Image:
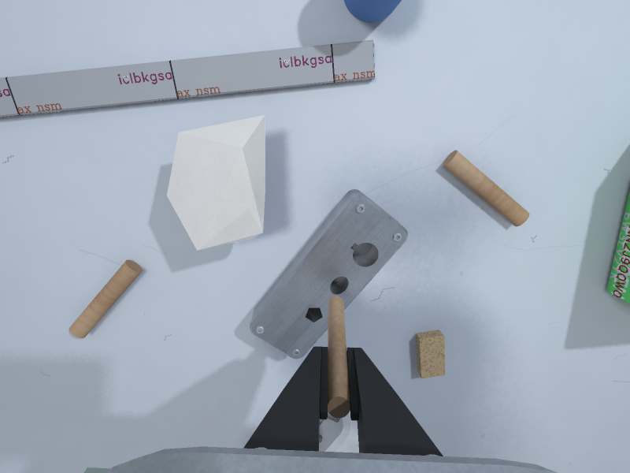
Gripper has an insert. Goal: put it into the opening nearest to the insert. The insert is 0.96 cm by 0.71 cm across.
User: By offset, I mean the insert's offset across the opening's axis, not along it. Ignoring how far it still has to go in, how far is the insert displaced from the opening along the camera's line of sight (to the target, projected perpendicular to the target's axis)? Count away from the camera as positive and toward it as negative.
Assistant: +0.9 mm
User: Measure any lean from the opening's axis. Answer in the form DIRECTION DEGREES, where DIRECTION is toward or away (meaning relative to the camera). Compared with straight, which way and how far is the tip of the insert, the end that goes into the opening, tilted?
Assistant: toward 5
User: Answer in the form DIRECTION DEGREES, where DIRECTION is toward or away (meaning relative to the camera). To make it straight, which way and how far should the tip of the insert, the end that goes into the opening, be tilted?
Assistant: away 5
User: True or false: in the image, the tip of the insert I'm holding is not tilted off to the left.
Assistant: True
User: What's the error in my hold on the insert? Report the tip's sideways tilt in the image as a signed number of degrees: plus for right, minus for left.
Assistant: 6°
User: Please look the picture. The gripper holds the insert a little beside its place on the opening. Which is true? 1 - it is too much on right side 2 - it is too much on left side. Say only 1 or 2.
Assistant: 2
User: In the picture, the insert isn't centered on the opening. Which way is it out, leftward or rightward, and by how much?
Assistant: Leftward, 3.6 mm
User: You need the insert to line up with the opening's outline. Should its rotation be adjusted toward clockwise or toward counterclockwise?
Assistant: It should be adjusted toward clockwise.
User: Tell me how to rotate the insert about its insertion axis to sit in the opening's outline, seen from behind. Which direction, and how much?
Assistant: Clockwise, 38 degrees
